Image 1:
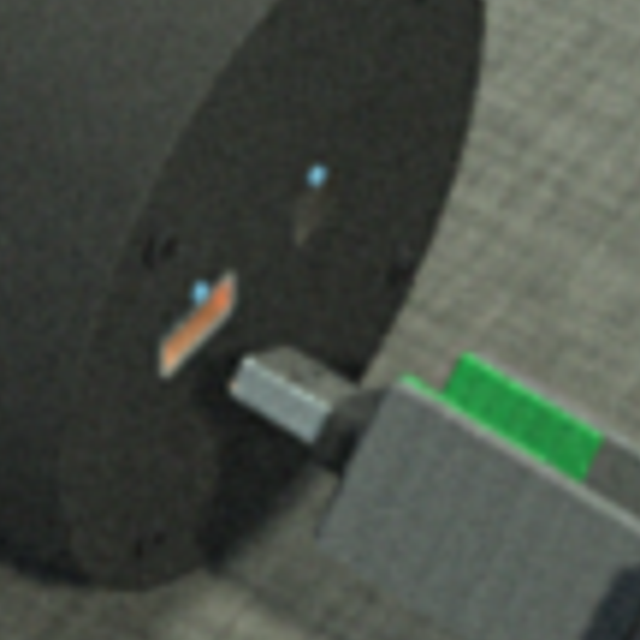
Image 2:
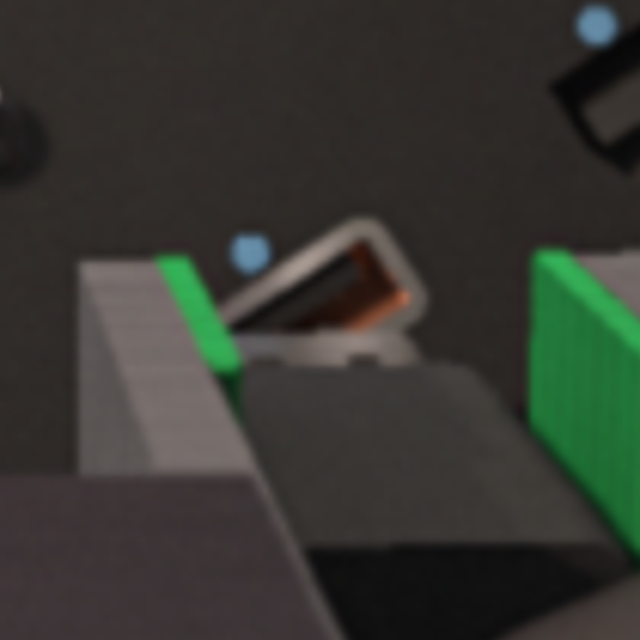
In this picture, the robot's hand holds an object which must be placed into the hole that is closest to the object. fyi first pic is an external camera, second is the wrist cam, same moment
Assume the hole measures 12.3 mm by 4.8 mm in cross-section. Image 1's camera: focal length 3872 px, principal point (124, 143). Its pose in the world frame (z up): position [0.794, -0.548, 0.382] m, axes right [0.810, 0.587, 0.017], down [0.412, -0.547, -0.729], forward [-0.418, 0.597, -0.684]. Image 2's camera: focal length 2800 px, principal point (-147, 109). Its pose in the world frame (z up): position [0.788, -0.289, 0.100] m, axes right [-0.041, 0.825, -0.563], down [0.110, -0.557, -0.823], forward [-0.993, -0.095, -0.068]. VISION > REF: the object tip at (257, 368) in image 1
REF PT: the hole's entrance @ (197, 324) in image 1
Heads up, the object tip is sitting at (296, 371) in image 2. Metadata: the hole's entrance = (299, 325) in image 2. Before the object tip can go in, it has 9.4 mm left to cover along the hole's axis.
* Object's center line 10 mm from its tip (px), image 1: (330, 412)
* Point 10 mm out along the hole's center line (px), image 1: (269, 362)
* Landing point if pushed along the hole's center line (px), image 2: (277, 339)
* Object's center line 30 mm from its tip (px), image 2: (404, 553)
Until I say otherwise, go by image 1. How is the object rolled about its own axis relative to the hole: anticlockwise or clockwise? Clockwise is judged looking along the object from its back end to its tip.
Clockwise
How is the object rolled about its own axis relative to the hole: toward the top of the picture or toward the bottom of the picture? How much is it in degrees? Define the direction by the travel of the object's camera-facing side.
Up, 33.7°
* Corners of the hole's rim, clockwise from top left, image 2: (189, 349), (365, 234), (410, 301), (234, 415)
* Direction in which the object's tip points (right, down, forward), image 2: [-0.01, -0.18, 0.98]
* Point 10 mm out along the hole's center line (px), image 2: (320, 358)
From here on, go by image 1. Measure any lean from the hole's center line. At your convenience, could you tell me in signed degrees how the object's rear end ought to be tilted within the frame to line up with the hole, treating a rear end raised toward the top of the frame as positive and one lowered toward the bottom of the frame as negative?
+3.2°
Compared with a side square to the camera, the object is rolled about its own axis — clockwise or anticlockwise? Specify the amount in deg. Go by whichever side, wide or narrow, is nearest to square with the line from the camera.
Anticlockwise, 18.5°
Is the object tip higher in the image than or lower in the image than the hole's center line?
Lower
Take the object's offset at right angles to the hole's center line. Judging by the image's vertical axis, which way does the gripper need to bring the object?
Up
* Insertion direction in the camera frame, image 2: [0.04, -0.11, 0.99]
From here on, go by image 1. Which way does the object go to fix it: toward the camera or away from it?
Away from the camera, 1.0 mm.
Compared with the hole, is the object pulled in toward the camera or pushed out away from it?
Pulled in
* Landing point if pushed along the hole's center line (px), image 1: (189, 332)
